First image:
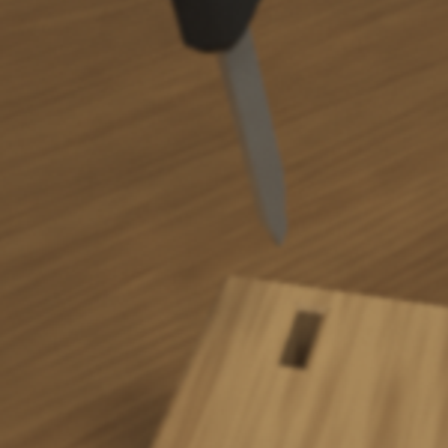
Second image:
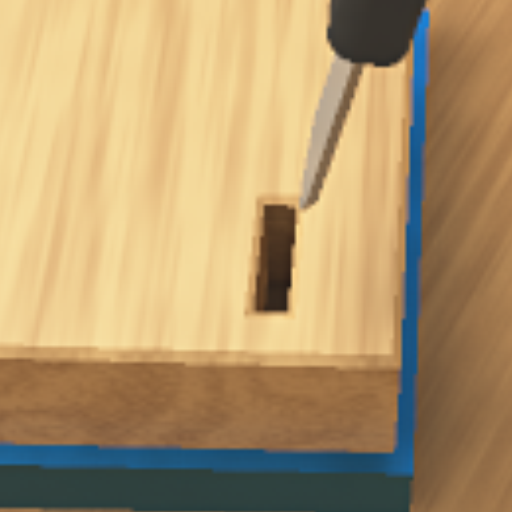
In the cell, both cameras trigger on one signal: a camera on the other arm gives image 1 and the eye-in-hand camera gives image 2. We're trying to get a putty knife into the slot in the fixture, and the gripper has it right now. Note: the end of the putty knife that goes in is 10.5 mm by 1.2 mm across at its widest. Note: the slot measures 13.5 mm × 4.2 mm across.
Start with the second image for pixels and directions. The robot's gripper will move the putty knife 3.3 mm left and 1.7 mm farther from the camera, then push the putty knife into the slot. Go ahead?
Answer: No. Tilt the putty knife's back end 11° left and 3° closer to the camera, pivoting on its tip. Then make that move, and slide it straight in.

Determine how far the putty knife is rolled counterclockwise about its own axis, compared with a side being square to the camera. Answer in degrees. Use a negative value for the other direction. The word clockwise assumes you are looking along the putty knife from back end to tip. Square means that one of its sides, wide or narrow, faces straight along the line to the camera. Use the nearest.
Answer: 12

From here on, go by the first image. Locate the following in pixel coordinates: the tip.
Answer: (281, 239)

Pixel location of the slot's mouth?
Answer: (300, 334)

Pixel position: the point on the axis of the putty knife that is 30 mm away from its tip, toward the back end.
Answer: (239, 67)

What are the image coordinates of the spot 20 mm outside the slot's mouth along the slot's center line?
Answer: (303, 233)

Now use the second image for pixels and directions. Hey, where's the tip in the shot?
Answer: (302, 196)

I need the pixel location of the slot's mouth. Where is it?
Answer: (275, 254)

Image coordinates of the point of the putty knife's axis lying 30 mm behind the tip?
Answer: (354, 42)

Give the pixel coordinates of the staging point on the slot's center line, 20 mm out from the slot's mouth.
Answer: (273, 173)

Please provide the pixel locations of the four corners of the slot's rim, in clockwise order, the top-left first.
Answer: (264, 201), (297, 202), (288, 310), (252, 309)

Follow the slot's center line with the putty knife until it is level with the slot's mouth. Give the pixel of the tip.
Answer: (303, 266)

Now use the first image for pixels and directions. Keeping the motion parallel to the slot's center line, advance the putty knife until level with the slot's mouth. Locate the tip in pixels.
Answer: (280, 325)
